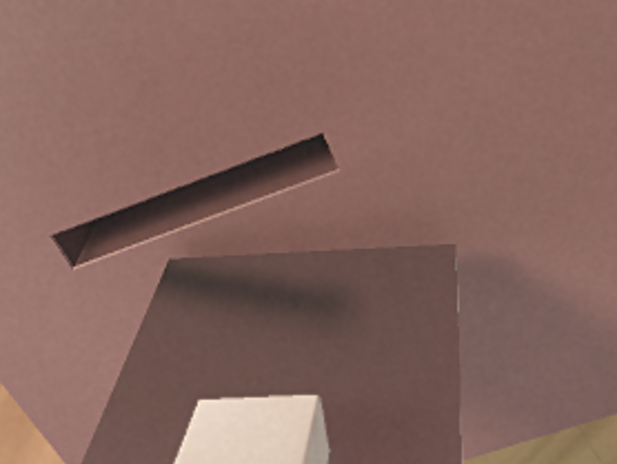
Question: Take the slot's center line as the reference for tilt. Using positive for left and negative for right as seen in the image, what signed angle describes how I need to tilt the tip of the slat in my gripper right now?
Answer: 2°

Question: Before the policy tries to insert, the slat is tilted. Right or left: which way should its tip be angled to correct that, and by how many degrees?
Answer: Left, 2 degrees

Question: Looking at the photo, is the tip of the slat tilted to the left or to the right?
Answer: To the right.

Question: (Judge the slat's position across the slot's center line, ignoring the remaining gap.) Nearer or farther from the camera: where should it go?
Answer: nearer

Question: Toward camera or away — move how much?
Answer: 2 mm toward the camera.

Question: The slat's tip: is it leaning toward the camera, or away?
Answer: toward

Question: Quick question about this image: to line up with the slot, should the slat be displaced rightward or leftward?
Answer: It should be displaced leftward.

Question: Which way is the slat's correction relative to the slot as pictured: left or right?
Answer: Left

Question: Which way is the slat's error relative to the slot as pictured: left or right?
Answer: Right

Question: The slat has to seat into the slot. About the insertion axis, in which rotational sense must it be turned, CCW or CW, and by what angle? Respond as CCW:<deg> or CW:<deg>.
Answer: CCW:17
